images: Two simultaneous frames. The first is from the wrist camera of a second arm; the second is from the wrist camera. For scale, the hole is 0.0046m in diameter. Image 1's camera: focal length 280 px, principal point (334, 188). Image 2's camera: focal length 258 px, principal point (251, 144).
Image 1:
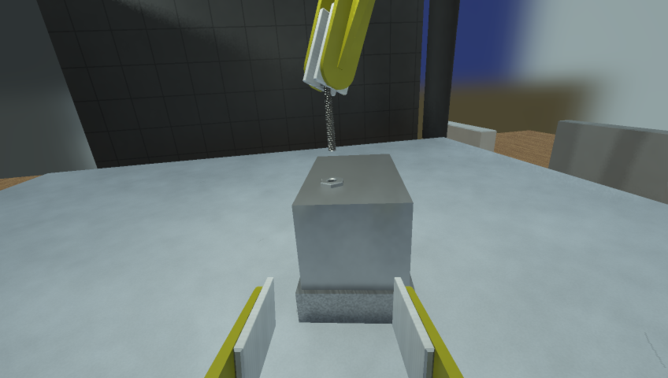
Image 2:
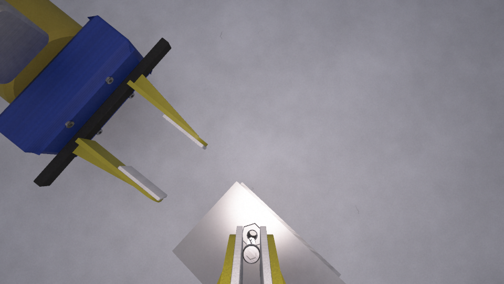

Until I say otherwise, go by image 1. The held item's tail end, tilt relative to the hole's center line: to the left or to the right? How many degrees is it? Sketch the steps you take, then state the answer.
Leading end at (332, 150)
20 mm back along its center line: (328, 107)
If it were straight, that would be at (329, 107)
The difference has a component of 0.9 px to the left
At about 2.19 px/mm, that's 0.9 / 2.19 = 0.4 mm
Its tail end leans asin(0.4 / 20) = 1° that way, so its leading end points to the right
Answer: left, 1 deg
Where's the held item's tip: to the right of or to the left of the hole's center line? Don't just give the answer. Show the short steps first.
Leading end at (332, 150), hole at (331, 180)
Gap along the axis ≈ 14.5 mm
Pushed straight in, it lands at (333, 179)
Its miss has a component of 2.1 px to the right
Scale that way ≈ 2.01 px/mm
Offset = 2.1 / 2.01 = 1.0 mm
Answer: right
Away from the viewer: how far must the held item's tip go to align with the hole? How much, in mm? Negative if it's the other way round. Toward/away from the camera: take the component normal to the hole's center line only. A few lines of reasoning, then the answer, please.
Leading end at (332, 150), hole at (331, 180)
Gap along the axis ≈ 14.5 mm
Pushed straight in, it lands at (333, 179)
Its miss has a component of 0.6 px away from the viewer
Scale that way ≈ 0.63 px/mm
Offset = 0.6 / 0.63 = 1.0 mm
Answer: -1.0
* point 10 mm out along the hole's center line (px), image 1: (330, 160)
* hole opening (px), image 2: (252, 235)
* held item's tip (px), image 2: (251, 241)
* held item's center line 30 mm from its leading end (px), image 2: (251, 253)
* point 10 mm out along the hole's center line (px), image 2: (251, 237)
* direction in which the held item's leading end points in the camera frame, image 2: [0.00, 0.23, 0.97]
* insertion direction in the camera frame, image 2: [0.04, 0.24, 0.97]
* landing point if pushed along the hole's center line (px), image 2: (252, 238)
